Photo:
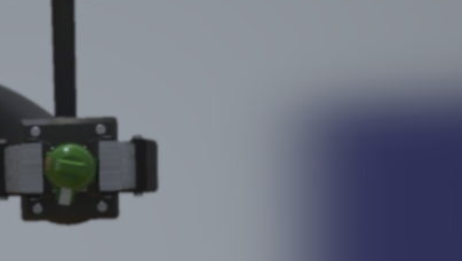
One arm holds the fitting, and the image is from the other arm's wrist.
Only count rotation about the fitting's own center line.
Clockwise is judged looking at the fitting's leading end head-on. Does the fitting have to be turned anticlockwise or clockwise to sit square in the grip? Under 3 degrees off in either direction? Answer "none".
anticlockwise
